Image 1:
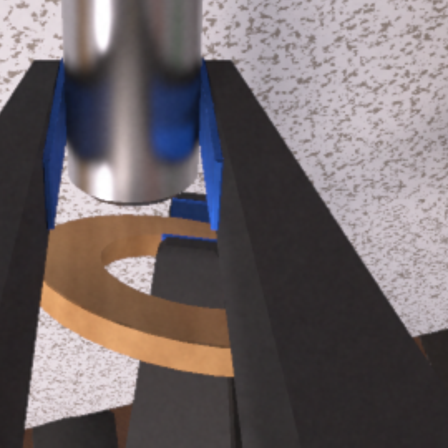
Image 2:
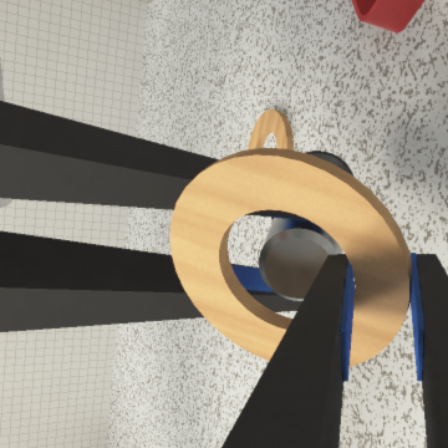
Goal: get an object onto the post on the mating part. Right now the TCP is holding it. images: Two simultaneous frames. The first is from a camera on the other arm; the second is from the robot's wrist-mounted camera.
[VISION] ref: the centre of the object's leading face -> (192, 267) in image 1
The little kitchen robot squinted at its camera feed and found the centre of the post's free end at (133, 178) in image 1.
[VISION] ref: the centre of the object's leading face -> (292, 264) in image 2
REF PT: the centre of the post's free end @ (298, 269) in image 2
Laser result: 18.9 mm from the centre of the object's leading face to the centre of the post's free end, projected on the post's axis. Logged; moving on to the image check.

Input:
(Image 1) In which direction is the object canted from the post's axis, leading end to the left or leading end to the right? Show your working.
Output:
Leading end at (192, 267)
10 mm back along its center line: (184, 317)
If it were straight, that would be at (191, 311)
The difference has a component of 7.1 px to the left
At about 5.17 px/mm, that's 7.1 / 5.17 = 1.4 mm
Its tail end leans asin(1.4 / 10) = 8° that way, so its leading end points to the right
Final answer: Right

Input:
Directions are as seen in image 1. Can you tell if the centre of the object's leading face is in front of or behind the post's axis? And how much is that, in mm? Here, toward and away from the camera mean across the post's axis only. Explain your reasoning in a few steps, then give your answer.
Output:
Image 1: leading end at (192, 267), post at (133, 178)
Image 2: leading end at (292, 264), post at (298, 269)
Let g be the gap along the axis, d the offset away from image 1's camera, and s the offset to the right in image 1
s ≈ 11.2 mm
In image 1 it looks 17.0 mm out along the axis: 0.88 g - 0.48 d + 0.02 s = 17.0
In image 2 it looks -1.7 mm across the axis (right is positive): 0.99 d - 0.13 s = -1.7
Solving: g = 18.9 mm, d = -0.2 mm
Final answer: 0.2 mm in front

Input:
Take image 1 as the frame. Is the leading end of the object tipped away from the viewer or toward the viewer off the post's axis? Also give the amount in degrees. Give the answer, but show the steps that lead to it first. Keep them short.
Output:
Leading end at (192, 267)
10 mm back along its center line: (184, 317)
If it were straight, that would be at (191, 311)
The difference has a component of 8.4 px toward the viewer
At about 3.38 px/mm, that's 8.4 / 3.38 = 2.5 mm
Its tail end leans asin(2.5 / 10) = 14° that way, so its leading end points away from the viewer
Final answer: 14° away

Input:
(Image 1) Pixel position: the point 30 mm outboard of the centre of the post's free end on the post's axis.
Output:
(133, 313)

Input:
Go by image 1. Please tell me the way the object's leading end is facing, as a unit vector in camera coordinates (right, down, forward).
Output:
[0.14, -0.99, -0.09]

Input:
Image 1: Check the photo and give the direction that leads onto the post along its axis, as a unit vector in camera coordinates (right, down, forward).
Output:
[-0.01, -0.94, -0.33]

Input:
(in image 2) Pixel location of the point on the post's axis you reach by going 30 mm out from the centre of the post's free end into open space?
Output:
(285, 326)

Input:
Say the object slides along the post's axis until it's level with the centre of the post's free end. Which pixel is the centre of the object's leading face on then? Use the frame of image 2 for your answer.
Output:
(301, 233)

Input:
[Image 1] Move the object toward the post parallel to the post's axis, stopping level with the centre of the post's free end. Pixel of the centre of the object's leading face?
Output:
(194, 180)

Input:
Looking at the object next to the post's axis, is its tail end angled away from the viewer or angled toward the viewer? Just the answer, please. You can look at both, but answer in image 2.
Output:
Away
